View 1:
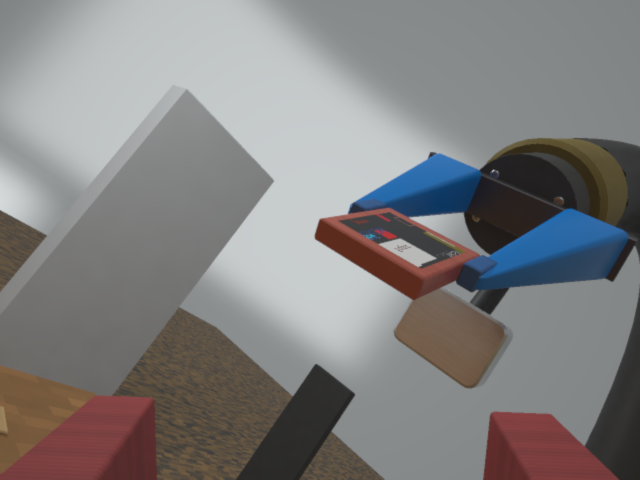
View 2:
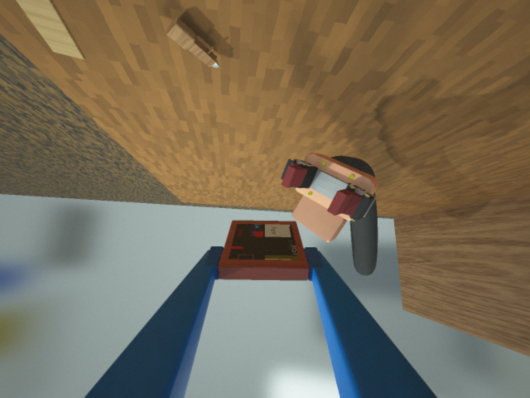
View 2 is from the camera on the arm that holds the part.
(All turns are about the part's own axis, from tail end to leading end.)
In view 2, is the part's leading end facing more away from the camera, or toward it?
Away
